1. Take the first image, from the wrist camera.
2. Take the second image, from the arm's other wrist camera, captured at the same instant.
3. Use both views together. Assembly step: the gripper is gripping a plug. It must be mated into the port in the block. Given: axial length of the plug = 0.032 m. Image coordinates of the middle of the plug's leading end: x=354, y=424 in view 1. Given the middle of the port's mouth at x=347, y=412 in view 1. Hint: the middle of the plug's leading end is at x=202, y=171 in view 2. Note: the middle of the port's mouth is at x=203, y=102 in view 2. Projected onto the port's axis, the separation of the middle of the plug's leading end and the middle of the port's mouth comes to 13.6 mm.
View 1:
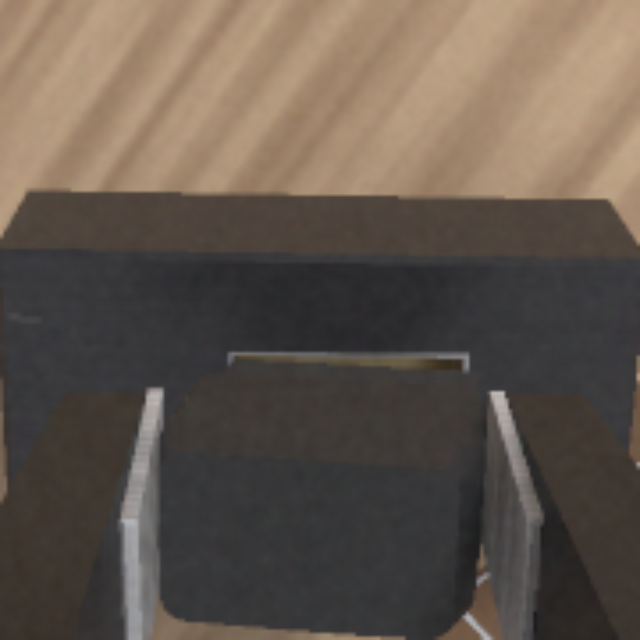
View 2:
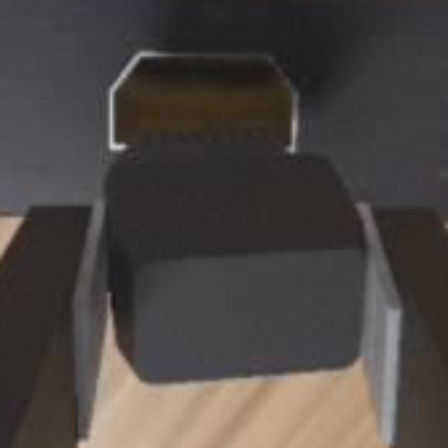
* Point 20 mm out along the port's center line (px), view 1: x=354, y=497
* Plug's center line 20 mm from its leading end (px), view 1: x=326, y=494
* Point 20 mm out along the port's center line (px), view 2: x=203, y=153
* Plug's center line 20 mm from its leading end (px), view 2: x=229, y=254
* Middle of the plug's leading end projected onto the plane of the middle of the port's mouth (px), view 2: x=202, y=135
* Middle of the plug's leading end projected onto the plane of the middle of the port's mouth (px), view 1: x=349, y=370

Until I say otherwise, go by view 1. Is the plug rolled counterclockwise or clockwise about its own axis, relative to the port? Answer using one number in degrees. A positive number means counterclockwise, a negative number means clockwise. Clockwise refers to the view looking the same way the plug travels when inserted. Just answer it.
1

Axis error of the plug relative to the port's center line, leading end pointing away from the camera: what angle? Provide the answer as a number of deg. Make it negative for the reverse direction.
7

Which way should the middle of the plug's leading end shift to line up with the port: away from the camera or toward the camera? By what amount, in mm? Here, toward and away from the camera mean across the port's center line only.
5 mm away

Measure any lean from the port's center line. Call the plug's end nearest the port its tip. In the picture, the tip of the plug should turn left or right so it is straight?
left

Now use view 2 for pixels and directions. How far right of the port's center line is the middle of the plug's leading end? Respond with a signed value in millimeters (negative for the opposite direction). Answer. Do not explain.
0
